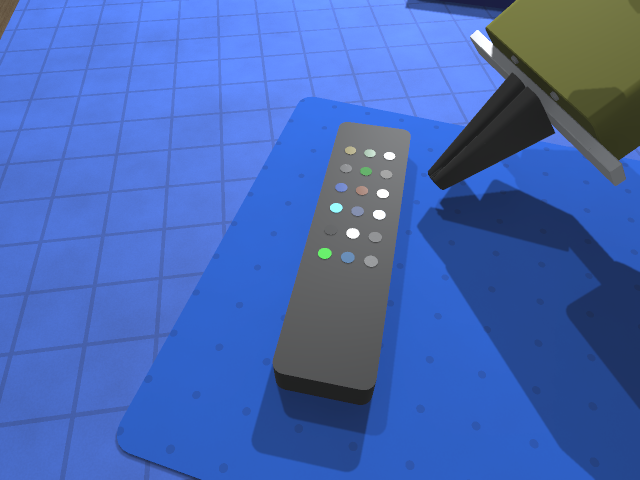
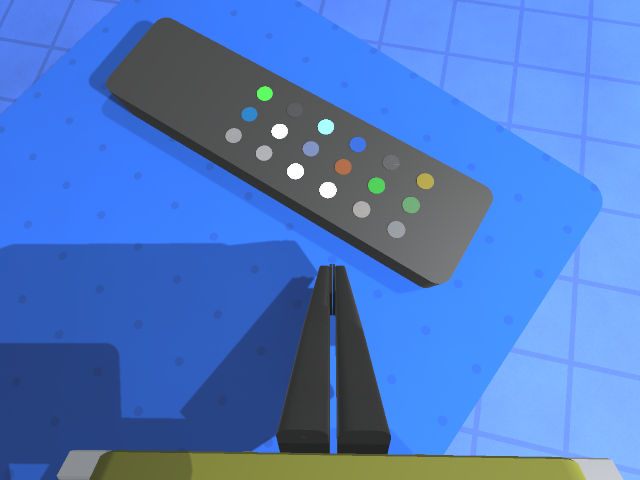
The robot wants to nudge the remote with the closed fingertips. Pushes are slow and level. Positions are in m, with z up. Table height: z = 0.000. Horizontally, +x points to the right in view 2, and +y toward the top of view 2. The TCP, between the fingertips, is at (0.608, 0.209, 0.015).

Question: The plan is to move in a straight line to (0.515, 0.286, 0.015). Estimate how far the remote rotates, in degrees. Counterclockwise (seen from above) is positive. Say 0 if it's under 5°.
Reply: 0

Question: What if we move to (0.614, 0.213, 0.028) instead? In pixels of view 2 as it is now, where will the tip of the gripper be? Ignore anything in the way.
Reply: (348, 260)
